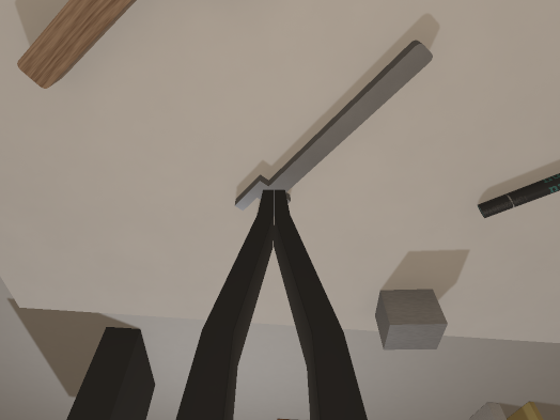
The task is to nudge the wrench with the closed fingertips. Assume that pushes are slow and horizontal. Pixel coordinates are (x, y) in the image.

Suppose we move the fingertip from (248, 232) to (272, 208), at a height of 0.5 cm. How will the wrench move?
It slides along with almost no turn.
